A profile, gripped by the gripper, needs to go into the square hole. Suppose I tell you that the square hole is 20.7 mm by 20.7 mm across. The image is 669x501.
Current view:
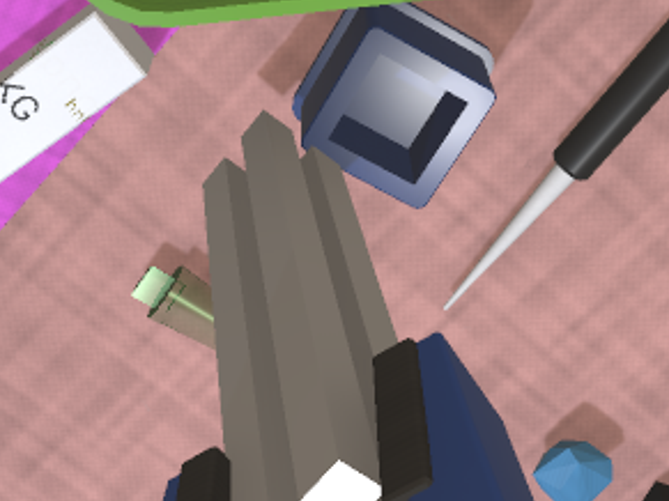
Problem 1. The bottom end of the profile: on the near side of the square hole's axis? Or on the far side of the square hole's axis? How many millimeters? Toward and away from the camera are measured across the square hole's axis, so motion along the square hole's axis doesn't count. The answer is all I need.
9.8 mm to the far side
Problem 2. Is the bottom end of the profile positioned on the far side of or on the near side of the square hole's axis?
Far side
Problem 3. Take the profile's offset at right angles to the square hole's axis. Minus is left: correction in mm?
25.9 mm
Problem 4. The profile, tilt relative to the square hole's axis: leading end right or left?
Left
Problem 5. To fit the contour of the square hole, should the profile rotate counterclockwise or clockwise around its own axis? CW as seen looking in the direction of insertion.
Counterclockwise
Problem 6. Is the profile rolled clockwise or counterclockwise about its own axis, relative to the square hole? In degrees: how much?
10° clockwise
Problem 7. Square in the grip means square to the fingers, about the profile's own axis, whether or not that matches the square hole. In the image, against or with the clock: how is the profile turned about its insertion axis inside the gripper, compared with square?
against the clock
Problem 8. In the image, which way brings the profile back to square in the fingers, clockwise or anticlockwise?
clockwise
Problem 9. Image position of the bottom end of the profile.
(271, 174)
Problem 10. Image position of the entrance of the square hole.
(397, 121)
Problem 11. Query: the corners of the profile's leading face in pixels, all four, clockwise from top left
(263, 109), (340, 165), (279, 236), (202, 183)
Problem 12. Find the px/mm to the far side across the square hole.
4.7
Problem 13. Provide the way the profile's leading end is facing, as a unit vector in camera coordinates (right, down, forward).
[-0.11, -0.46, 0.88]
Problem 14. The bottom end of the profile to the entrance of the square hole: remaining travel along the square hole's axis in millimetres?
1.6 mm
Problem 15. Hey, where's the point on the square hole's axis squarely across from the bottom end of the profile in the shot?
(398, 124)
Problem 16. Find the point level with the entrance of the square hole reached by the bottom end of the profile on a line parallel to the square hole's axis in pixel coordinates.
(271, 171)
